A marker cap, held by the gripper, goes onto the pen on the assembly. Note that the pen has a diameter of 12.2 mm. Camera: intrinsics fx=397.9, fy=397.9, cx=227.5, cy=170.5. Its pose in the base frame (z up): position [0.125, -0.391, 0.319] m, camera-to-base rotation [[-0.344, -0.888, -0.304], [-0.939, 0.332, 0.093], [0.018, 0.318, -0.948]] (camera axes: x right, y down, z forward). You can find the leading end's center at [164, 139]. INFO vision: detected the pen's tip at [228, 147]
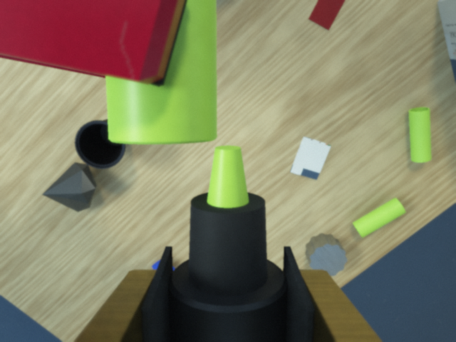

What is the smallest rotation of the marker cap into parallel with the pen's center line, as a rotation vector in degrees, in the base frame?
[-2, -4, 0]
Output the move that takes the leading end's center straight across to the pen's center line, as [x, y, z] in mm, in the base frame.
[-3.1, -8.5, 0.2]
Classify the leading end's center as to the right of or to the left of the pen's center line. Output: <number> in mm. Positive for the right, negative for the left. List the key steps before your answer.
Leading end at [164, 139], pen at [228, 147]
Gap along the axis ≈ 1.1 mm
Pushed straight on, it lands at [164, 147]
Its miss has a component of 63.6 px to the left
Scale that way ≈ 7.04 px/mm
Offset = 63.6 / 7.04 = 9.0 mm
Answer: -9.0
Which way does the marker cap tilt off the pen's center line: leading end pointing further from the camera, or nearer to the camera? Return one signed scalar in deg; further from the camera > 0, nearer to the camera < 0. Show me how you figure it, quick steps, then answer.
Leading end at [164, 139]
10 mm back along its center line: [162, 67]
If it were straight, that would be at [161, 66]
The difference has a component of 0.5 px further from the camera
At about 0.61 px/mm, that's 0.5 / 0.61 = 0.8 mm
Its tail end leans asin(0.8 / 10) = 5° that way, so its leading end points nearer to the camera
Answer: -5
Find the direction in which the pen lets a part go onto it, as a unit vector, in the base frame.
[-0.93, 0.34, 0.09]
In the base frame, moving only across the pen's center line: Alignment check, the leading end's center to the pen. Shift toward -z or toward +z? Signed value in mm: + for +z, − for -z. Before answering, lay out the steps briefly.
Move to the right ≈ 9.0 mm, along [-0.35, -0.93, -0.06]
Move further from the camera ≈ -0.8 mm, along [-0.06, 0.09, -0.99]
z: 9.0 × -0.06 + -0.8 × -0.99 = 0.3 mm
Answer: 0.3
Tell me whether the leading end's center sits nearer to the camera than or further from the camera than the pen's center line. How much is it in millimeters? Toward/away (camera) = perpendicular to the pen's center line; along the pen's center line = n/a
0.8 mm further
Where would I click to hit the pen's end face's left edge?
[215, 147]
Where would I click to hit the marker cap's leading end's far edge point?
[167, 136]
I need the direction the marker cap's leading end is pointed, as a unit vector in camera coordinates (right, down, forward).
[0.00, 0.99, 0.16]
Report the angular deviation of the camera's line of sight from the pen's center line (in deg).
80
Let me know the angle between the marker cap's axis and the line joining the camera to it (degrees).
86
